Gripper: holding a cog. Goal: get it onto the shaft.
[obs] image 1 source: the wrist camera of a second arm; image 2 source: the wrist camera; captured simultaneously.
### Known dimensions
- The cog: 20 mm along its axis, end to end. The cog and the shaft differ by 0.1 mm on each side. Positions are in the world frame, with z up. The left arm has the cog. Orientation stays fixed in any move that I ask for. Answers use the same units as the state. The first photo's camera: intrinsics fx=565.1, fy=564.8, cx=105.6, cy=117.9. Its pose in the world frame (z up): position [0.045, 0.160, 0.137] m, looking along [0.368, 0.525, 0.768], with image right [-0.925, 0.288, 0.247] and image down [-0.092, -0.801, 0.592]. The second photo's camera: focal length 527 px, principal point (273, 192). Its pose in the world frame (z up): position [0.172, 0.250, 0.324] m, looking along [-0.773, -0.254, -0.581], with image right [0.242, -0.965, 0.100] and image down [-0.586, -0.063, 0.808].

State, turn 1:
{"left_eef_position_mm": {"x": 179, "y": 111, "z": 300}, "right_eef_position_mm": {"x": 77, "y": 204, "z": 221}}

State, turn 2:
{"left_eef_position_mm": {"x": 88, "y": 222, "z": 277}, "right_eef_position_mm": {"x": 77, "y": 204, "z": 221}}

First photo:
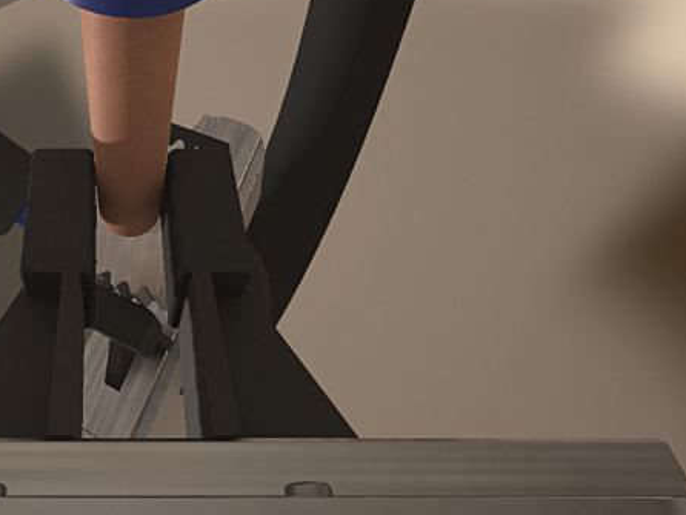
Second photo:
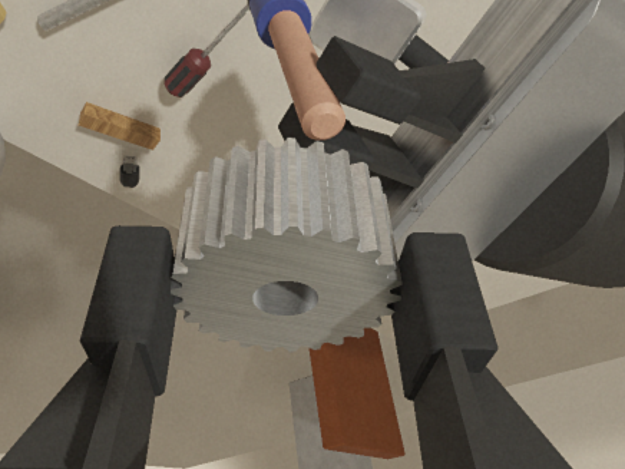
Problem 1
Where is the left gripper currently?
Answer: {"x": 88, "y": 222, "z": 277}
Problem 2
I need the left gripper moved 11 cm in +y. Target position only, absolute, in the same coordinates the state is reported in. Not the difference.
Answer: {"x": 88, "y": 332, "z": 277}
